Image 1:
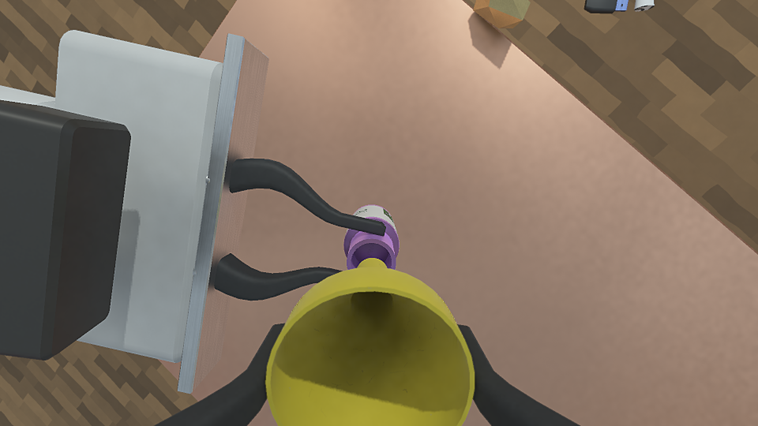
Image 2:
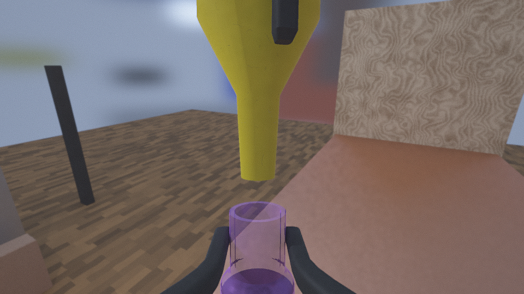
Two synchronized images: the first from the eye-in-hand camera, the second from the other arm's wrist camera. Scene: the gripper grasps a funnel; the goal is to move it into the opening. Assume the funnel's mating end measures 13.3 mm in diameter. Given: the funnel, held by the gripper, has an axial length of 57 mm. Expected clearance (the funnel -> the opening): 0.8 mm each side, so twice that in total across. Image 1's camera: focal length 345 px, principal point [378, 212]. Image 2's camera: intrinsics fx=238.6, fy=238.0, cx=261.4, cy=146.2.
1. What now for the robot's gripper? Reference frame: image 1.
It's lined up and straight, so push it straight in.
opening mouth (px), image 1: [371, 262]
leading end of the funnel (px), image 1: [372, 273]
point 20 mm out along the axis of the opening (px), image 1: [371, 282]
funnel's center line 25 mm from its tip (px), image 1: [371, 305]
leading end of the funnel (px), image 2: [257, 176]
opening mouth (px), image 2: [257, 210]
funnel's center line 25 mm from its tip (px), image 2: [258, 96]
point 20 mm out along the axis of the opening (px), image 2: [257, 148]
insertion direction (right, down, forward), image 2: [0.00, 1.00, 0.10]
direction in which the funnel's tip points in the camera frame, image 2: [0.00, 0.99, 0.10]
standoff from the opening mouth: 11.0 mm
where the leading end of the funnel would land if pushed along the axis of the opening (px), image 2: [257, 210]
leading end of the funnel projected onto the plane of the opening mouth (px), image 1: [372, 263]
